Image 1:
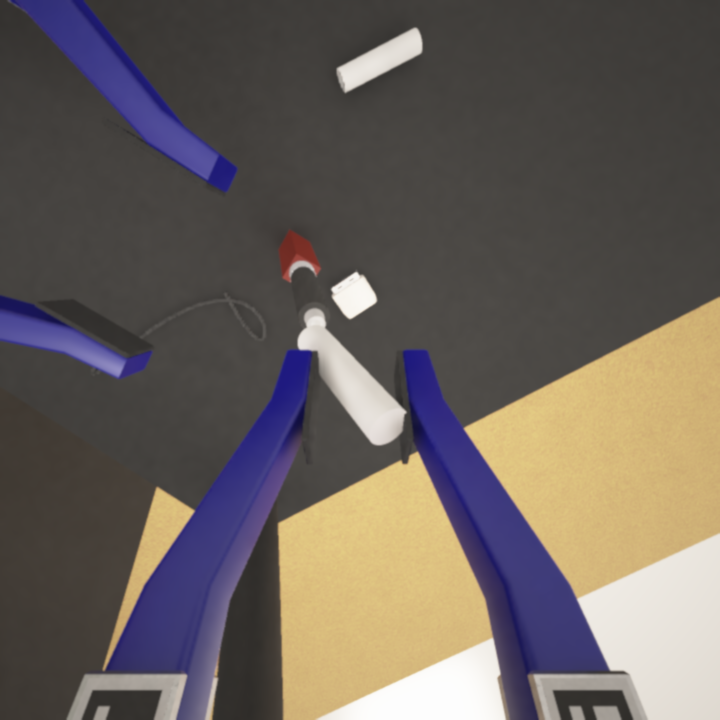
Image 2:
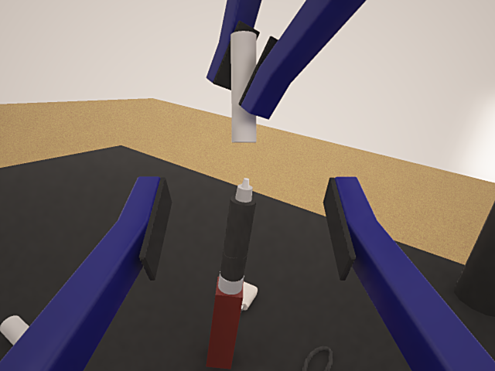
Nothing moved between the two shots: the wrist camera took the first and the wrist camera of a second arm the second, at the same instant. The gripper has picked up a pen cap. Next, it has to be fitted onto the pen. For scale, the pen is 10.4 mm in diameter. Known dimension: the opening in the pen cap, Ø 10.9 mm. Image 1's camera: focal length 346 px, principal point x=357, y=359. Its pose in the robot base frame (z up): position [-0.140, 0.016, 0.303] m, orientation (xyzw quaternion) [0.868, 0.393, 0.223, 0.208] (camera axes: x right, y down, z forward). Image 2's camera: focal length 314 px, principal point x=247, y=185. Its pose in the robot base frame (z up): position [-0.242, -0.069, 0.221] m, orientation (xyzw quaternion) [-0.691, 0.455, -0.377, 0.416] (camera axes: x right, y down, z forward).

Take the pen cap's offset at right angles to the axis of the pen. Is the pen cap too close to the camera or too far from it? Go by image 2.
Too close
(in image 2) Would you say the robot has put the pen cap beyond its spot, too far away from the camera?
No
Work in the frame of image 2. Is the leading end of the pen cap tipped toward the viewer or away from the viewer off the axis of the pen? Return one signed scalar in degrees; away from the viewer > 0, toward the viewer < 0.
-14
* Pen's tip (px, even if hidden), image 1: x=317, y=329
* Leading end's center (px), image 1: x=313, y=339
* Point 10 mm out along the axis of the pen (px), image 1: x=320, y=339
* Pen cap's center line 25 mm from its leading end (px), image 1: x=340, y=371
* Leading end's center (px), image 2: x=244, y=142
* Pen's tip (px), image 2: x=246, y=178
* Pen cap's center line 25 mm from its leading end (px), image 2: x=243, y=96
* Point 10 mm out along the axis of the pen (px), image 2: x=248, y=163
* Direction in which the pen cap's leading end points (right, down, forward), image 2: [0.00, 0.99, 0.13]
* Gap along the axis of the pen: 24.8 mm
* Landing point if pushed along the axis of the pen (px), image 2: x=238, y=183
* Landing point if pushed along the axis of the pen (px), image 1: x=306, y=313
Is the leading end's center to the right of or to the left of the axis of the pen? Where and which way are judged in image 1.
Left
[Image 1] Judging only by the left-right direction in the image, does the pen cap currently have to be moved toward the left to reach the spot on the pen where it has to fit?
No
